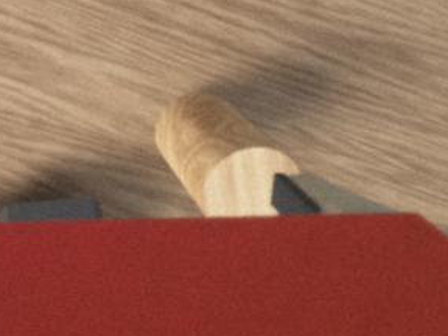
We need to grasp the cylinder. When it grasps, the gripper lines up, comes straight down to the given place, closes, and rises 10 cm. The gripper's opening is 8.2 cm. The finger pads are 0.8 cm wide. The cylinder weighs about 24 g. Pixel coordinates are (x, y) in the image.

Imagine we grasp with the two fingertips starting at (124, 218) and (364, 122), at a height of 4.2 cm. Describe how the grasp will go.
It's held firmly, and lifts cleanly.
